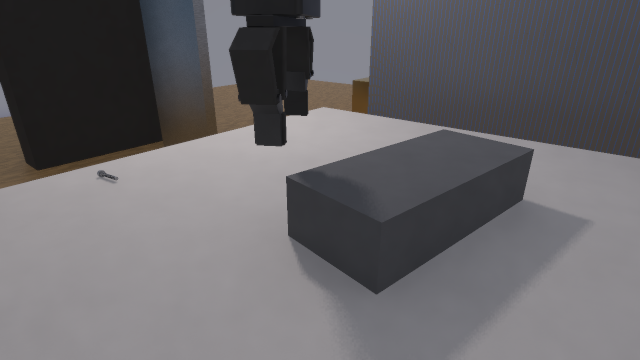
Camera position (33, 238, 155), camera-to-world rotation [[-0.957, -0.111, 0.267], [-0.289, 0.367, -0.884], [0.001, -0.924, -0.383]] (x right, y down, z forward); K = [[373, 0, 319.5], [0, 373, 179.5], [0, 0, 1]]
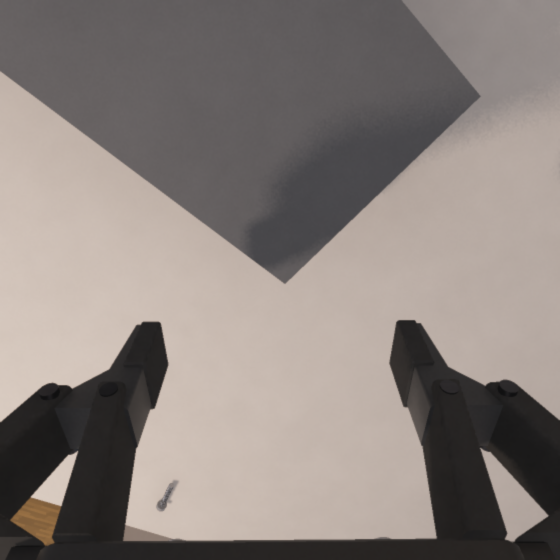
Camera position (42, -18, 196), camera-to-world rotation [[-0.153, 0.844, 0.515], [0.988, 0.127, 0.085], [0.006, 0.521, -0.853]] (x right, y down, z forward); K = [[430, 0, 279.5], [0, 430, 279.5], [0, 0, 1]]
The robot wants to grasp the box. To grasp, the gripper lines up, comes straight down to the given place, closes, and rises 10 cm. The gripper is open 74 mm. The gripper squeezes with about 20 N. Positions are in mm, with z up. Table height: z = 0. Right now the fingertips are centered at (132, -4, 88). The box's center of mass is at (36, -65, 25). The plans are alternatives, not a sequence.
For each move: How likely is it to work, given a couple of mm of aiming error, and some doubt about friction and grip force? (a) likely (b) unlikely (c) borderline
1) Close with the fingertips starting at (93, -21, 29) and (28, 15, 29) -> b
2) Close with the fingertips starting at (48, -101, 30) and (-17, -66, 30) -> b
